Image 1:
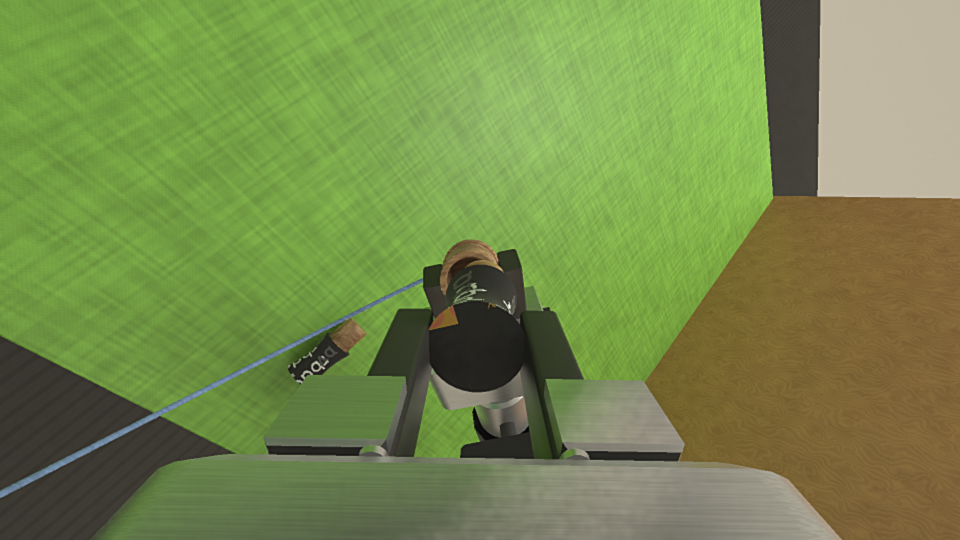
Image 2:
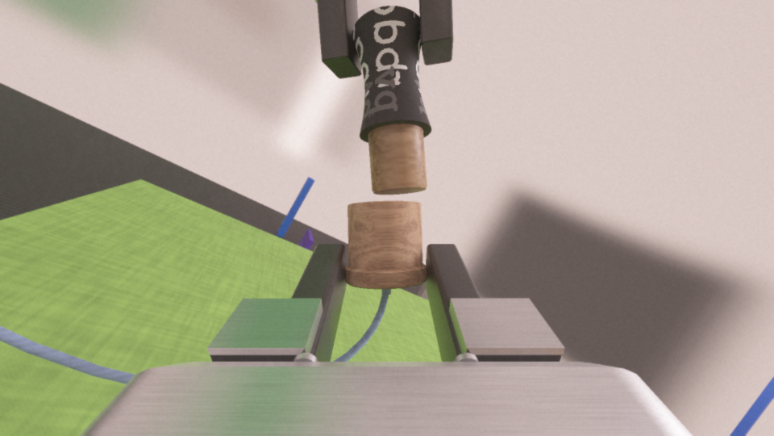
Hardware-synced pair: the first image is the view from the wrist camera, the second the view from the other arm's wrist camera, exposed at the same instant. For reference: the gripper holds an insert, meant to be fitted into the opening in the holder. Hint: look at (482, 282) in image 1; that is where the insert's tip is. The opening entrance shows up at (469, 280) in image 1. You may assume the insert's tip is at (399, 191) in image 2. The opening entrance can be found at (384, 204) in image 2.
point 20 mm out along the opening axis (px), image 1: (468, 291)
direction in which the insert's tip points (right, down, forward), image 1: [0.04, -0.26, 0.96]
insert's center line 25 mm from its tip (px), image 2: (395, 137)
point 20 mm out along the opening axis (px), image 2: (383, 161)
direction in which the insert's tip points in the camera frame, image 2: [0.07, 1.00, -0.03]
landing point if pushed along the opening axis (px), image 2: (400, 204)
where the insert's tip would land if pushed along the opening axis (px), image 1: (482, 279)
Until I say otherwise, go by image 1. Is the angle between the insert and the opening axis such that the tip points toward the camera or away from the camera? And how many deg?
1.5° toward
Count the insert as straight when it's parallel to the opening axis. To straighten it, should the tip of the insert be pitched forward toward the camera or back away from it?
The tip should be pitched back away from the camera.
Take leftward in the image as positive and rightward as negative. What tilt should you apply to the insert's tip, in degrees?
2.4°
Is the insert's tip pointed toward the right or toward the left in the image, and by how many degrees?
Toward the right, 2.4°
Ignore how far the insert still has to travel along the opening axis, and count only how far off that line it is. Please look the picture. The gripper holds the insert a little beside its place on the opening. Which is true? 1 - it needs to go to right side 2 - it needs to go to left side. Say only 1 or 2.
2
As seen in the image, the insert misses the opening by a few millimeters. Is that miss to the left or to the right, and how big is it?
To the right, 7.3 mm
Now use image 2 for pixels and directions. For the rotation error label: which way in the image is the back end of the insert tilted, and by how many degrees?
Left, 2.6°
